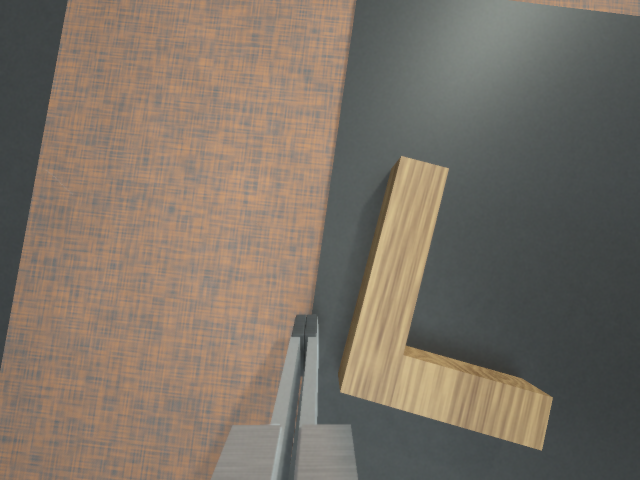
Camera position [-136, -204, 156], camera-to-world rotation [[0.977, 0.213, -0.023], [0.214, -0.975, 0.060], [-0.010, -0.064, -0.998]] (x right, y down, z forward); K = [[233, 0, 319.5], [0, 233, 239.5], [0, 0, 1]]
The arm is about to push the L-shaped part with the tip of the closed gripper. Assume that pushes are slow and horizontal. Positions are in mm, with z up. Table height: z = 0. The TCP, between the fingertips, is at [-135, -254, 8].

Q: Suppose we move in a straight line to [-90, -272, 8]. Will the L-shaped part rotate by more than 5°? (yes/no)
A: yes
